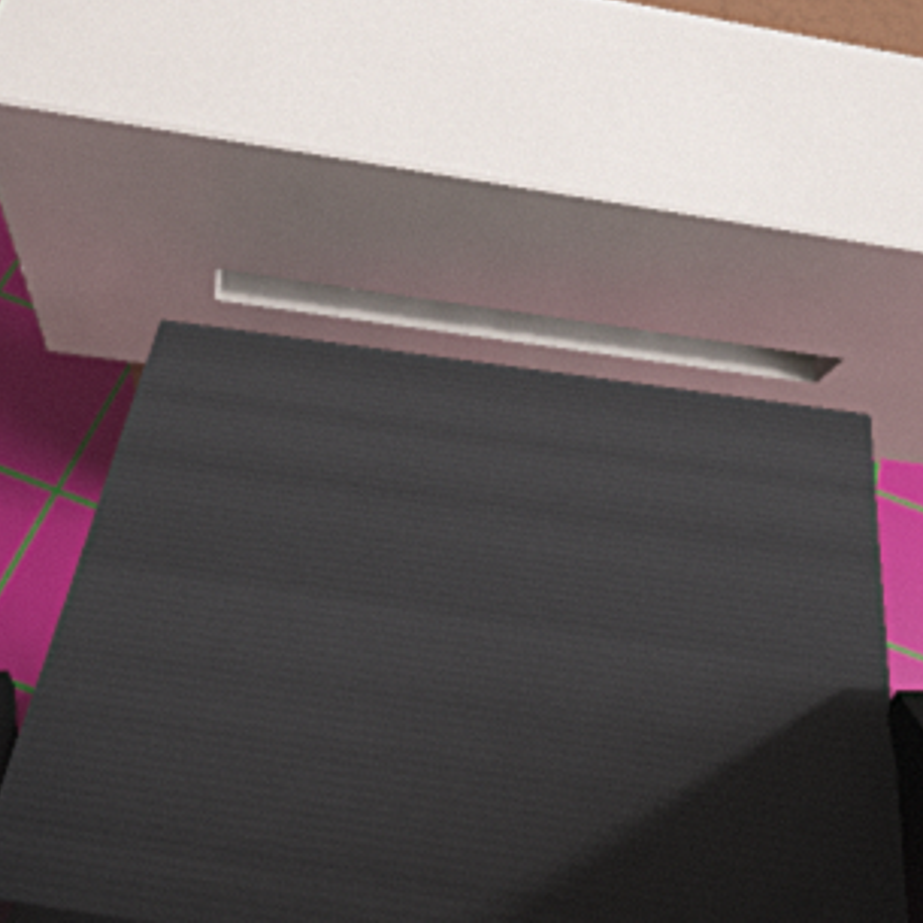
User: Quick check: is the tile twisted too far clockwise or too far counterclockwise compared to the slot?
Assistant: counterclockwise
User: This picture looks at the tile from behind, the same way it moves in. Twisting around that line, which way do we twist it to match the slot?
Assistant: Clockwise.
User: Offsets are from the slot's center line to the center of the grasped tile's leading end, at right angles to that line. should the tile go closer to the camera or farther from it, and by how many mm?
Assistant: farther from the camera, 7.6 mm
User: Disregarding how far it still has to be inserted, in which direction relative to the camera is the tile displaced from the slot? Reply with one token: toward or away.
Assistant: toward
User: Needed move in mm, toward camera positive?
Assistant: -7.6 mm
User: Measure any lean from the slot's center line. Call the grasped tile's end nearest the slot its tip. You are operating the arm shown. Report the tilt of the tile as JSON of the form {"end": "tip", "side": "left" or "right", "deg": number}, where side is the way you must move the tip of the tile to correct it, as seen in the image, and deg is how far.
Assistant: {"end": "tip", "side": "left", "deg": 4}
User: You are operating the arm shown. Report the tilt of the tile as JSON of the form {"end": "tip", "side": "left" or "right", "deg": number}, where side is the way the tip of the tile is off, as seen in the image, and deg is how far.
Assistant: {"end": "tip", "side": "right", "deg": 4}
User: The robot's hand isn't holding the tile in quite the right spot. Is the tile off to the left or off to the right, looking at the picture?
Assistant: It's off to the left.
